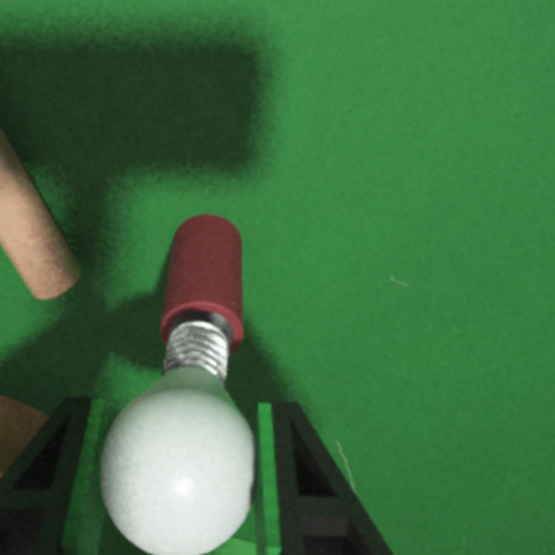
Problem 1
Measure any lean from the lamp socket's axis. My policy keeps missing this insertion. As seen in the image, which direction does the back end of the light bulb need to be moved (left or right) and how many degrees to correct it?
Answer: Right, 4 degrees
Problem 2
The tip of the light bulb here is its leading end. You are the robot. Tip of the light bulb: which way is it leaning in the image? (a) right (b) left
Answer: a
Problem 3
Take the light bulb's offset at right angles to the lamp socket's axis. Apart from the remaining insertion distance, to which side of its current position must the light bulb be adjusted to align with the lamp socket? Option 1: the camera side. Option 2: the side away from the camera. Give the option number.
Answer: 2
